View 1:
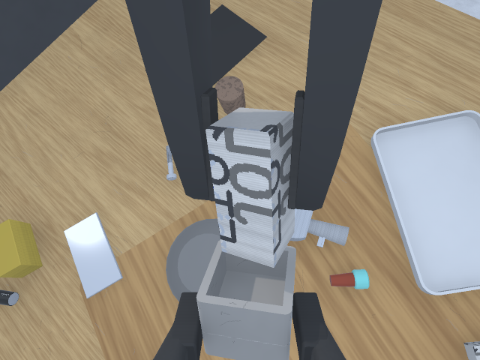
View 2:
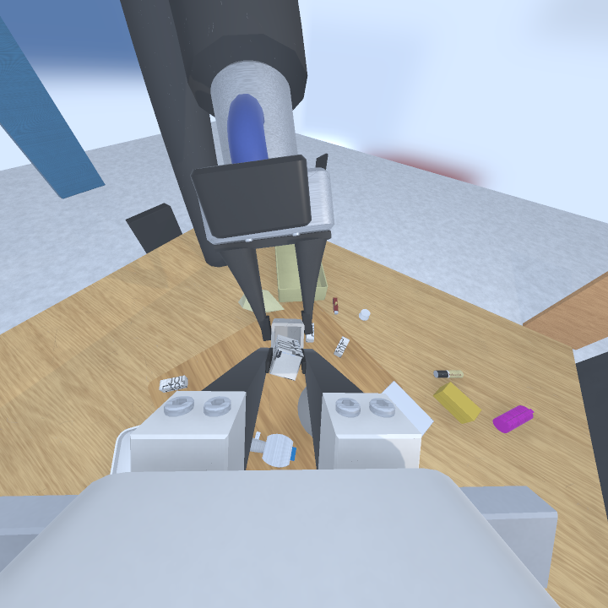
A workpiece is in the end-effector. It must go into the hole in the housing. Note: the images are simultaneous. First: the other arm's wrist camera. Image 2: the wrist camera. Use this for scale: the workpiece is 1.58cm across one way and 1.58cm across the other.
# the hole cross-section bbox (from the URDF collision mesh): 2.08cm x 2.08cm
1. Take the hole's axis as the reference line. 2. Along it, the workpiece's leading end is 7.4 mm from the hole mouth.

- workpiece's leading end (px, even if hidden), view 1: x=259, y=243
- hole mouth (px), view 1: x=250, y=271
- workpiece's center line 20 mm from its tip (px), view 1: x=255, y=184
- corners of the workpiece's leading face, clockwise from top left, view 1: x=248, y=223, x=291, y=235, x=272, y=267, x=225, y=252
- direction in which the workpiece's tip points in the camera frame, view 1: [0.07, 0.87, 0.49]
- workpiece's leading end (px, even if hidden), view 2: x=284, y=346
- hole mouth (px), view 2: x=287, y=339
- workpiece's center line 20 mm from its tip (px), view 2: x=285, y=355
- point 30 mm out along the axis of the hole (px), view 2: x=288, y=350
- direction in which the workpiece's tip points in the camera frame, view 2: [-0.12, -0.08, 0.99]
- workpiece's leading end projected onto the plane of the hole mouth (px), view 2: x=284, y=344
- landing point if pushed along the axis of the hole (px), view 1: x=259, y=262
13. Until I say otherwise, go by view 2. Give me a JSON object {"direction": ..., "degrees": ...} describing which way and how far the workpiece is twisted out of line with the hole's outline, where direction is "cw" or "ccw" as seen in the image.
{"direction": "cw", "degrees": 16}
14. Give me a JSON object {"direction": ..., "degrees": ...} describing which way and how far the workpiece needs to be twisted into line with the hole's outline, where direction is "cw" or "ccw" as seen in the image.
{"direction": "ccw", "degrees": 16}
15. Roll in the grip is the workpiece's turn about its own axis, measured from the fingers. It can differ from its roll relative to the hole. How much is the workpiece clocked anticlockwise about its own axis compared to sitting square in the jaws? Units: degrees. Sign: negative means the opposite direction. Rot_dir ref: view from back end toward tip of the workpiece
-16
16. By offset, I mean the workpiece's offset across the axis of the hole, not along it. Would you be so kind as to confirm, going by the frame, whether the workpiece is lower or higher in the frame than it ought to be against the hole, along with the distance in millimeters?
Lower, 4 mm
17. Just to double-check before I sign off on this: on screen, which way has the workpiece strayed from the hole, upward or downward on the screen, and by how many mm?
Downward, 4 mm
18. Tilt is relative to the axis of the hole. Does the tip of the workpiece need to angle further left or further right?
Further right
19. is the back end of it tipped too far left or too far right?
right
